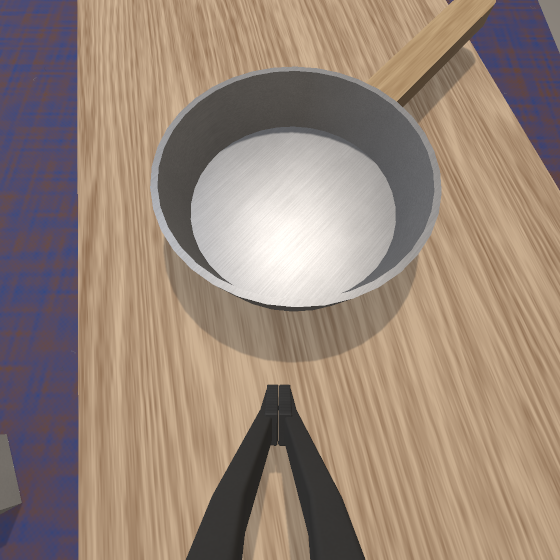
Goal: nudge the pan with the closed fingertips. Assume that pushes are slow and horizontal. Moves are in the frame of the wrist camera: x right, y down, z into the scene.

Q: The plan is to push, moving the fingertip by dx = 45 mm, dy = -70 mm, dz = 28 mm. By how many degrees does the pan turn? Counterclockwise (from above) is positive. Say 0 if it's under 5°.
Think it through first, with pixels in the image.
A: The push goes from (278, 398) to (361, 252).
In the image, it goes mostly up.
The center of mass is at (305, 185). Projected to the push's height, it's at (304, 192).
The push's line passes right of the center of mass.
Pushing up, right of the center of mass, turns it counterclockwise.
Answer: 20
